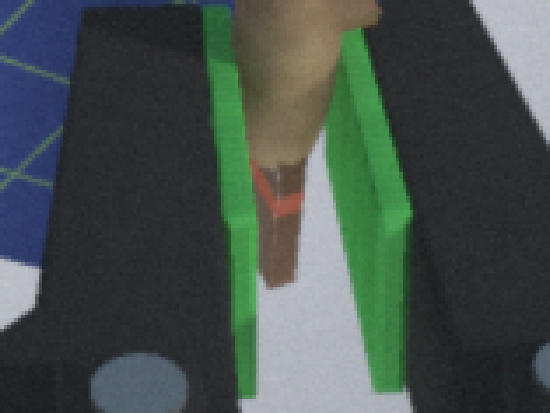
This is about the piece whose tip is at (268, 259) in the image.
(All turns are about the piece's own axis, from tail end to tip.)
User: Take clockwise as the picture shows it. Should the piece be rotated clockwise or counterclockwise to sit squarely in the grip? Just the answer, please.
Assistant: Clockwise
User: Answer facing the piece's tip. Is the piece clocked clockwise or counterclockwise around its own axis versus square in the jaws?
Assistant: Clockwise
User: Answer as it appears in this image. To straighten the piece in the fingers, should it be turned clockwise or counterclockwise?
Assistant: Clockwise
